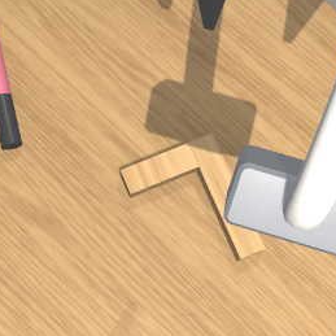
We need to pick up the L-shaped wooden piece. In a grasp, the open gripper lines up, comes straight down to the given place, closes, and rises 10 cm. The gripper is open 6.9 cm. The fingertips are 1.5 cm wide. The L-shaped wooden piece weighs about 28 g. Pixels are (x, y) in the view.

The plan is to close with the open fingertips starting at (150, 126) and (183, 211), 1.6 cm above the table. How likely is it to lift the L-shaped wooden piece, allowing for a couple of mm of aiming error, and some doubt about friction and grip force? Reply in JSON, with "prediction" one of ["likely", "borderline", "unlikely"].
{"prediction": "borderline"}
